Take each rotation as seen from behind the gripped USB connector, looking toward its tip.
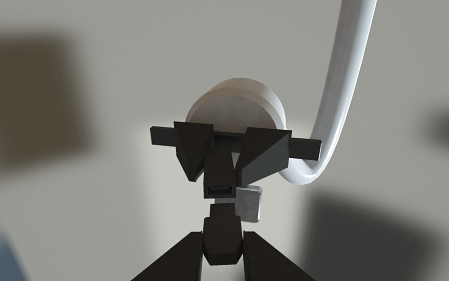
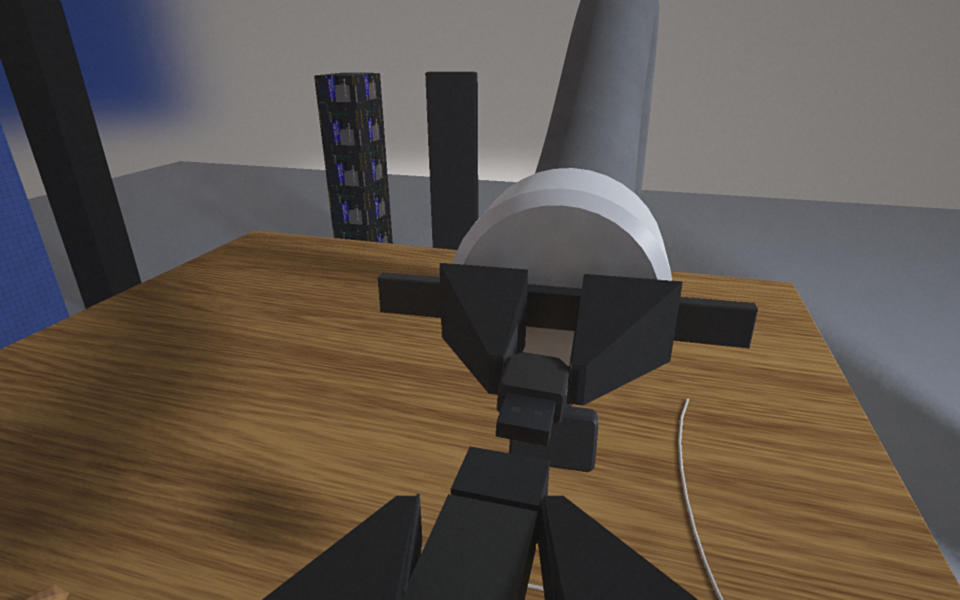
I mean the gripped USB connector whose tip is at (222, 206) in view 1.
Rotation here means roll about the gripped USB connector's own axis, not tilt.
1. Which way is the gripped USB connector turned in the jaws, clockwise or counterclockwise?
Counterclockwise
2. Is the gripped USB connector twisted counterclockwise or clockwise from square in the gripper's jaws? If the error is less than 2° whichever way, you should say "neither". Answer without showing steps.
Counterclockwise
